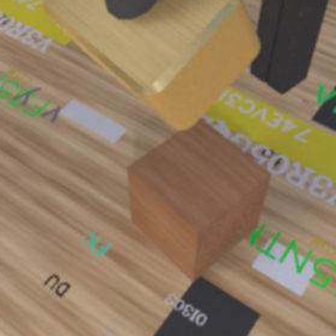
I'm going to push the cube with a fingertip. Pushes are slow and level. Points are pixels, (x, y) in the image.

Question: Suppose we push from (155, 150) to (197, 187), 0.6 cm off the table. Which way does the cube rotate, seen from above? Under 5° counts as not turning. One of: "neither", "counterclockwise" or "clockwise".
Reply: clockwise
